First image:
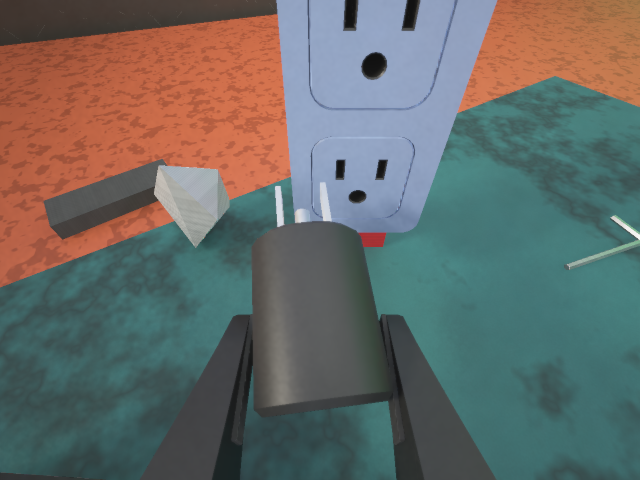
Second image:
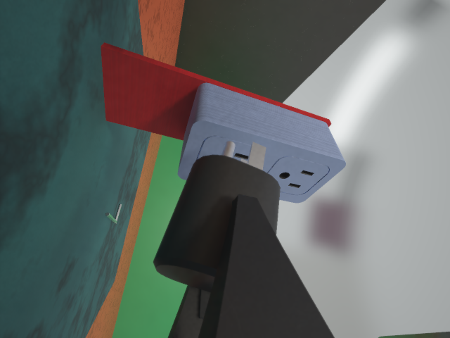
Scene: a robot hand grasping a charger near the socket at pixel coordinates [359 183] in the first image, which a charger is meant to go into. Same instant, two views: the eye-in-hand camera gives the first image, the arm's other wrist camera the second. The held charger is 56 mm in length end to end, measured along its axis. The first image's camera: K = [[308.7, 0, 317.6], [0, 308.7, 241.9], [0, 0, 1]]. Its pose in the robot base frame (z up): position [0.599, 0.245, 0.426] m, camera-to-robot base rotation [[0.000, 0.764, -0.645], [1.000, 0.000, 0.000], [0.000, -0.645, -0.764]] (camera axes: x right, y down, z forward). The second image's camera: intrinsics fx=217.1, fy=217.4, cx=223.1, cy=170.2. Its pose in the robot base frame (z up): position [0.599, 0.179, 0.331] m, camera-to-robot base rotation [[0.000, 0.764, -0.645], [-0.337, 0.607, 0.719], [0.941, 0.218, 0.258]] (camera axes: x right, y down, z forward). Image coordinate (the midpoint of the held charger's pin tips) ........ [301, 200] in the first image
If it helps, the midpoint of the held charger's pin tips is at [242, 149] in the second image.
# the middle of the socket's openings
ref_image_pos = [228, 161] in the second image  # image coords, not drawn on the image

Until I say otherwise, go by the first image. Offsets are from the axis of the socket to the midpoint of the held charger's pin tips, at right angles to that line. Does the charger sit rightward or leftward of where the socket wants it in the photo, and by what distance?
Leftward, 18 mm
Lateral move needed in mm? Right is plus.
18 mm
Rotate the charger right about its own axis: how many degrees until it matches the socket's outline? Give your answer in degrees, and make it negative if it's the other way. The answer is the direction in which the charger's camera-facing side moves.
0.0
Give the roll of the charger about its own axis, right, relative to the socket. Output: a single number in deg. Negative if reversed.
0.0
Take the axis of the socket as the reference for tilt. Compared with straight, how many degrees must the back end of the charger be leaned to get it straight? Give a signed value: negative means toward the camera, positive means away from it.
-12.0°
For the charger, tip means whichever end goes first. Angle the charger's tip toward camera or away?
away
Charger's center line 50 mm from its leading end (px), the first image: [320, 377]
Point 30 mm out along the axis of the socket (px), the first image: [369, 257]
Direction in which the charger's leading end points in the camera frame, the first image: [-0.12, -0.87, 0.48]
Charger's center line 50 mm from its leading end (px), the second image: [214, 262]
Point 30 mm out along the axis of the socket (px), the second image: [229, 211]
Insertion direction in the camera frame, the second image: [0.00, -0.76, 0.65]
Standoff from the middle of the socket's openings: 8 mm
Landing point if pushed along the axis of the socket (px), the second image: [241, 137]
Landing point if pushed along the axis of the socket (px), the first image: [302, 183]
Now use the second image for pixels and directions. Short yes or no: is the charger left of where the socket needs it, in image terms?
No
